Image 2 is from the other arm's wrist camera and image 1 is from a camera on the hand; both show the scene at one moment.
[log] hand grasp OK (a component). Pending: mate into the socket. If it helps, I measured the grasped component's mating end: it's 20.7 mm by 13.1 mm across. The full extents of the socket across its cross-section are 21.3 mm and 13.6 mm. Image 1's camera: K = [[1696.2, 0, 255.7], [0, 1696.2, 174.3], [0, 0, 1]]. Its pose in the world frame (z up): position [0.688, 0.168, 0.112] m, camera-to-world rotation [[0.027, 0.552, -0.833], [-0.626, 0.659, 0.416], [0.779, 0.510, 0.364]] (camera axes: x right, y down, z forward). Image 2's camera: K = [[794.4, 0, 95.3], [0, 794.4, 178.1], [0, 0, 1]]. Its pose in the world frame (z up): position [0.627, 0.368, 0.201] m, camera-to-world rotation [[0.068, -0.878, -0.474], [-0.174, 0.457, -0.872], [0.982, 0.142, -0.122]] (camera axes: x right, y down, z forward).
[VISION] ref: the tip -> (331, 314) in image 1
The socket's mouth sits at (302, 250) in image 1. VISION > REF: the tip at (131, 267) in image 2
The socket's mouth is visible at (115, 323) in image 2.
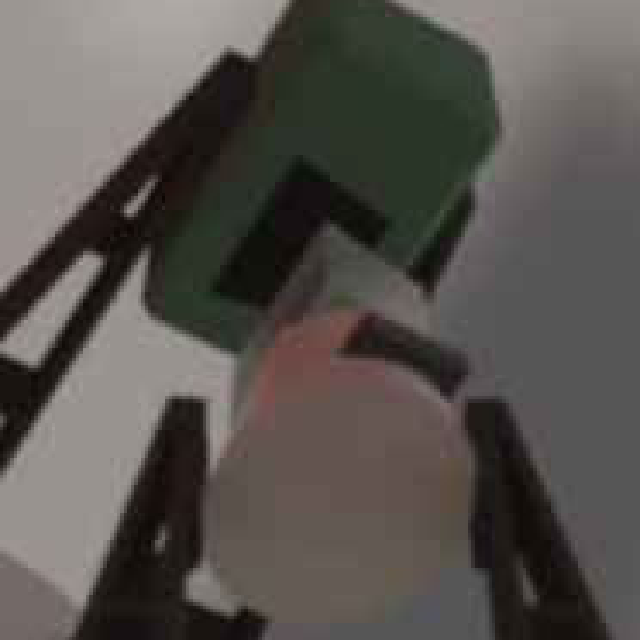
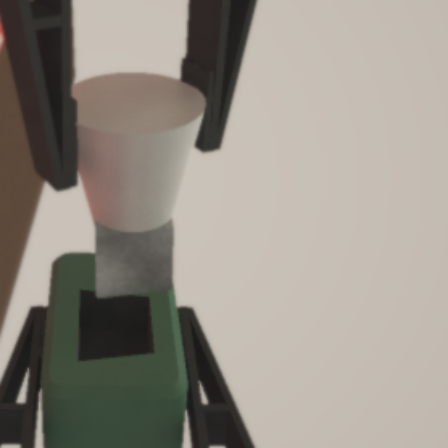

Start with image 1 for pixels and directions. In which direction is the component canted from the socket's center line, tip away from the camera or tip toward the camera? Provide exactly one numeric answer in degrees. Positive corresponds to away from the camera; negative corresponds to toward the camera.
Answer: +3
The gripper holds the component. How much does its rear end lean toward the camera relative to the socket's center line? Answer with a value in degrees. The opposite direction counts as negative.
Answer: +3
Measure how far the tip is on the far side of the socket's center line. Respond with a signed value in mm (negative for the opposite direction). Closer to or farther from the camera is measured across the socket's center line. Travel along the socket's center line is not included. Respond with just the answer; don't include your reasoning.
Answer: +0.4
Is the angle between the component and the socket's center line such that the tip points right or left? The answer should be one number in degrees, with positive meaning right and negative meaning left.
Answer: 0
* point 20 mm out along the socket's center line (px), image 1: (303, 358)
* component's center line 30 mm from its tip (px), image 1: (336, 494)
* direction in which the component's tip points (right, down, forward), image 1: [0.02, -0.48, 0.88]
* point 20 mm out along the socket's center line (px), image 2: (117, 231)
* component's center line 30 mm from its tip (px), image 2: (132, 110)
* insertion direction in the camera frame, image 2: [0.00, 0.89, 0.47]
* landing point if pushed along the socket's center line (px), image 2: (130, 319)
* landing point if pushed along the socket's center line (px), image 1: (330, 253)
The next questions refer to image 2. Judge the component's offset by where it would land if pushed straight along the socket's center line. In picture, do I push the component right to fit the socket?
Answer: No
